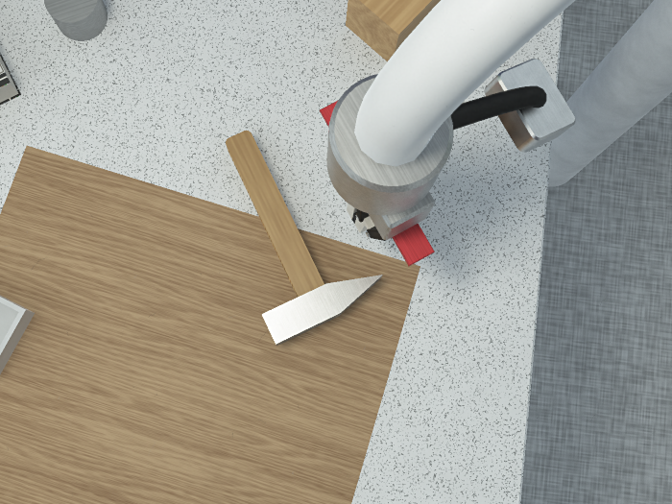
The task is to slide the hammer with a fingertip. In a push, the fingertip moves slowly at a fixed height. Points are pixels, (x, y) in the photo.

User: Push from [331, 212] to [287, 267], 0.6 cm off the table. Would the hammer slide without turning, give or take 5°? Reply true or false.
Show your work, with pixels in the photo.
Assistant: In the photo, it goes mostly down.
The center of mass is at [311, 300].
The push's line passes left of the center of mass.
Pushing down, left of the center of mass, turns it counterclockwise.
Answer: false
